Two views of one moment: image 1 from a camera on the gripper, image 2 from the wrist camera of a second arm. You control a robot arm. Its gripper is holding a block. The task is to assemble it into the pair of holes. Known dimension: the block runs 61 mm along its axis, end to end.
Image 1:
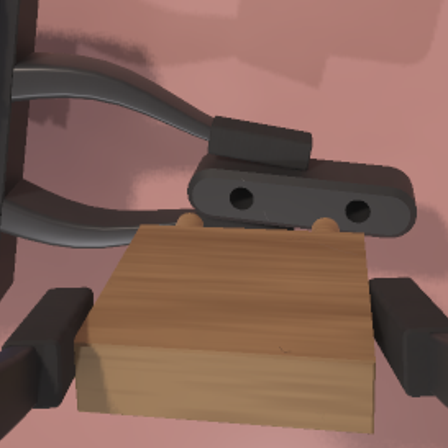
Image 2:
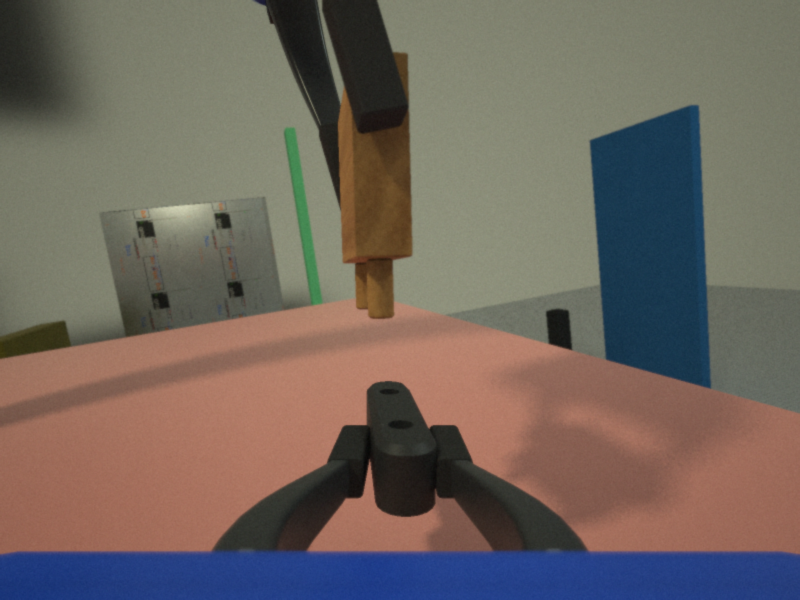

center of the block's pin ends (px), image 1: (257, 226)
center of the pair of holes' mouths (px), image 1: (298, 205)
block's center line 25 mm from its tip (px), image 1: (245, 278)
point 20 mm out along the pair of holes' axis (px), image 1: (293, 238)
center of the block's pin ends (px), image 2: (372, 312)
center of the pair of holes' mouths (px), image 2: (394, 406)
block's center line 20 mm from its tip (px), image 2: (370, 241)
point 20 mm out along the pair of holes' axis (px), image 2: (394, 341)
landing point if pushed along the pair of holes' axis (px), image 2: (372, 415)
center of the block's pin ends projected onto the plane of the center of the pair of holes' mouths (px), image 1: (270, 177)
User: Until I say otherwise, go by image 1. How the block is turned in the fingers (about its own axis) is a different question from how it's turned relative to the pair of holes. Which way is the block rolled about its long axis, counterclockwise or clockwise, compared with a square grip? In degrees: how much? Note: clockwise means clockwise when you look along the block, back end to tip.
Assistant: 0 degrees
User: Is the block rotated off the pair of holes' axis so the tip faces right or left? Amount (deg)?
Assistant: left, 1 degree
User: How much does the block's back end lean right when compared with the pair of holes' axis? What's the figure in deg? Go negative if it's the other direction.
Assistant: 1
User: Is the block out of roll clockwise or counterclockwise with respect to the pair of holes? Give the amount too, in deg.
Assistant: counterclockwise, 4 degrees
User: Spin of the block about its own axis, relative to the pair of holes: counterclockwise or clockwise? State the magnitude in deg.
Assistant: counterclockwise, 4 degrees
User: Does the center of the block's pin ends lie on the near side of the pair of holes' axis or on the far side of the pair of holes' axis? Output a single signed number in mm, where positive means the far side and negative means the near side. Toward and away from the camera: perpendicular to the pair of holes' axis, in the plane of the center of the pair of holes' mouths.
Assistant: -6.1
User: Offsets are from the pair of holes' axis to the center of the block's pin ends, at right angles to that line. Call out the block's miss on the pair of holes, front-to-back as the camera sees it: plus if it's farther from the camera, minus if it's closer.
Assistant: -6.1 mm
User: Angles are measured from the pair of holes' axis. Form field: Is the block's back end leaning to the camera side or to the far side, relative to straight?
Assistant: The back end leans 2° to the camera side.
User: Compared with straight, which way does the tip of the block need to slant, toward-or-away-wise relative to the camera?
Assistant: Toward the camera
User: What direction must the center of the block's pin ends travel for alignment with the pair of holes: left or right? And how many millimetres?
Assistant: right, 9.2 mm
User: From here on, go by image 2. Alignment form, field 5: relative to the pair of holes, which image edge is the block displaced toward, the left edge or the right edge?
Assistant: Left edge
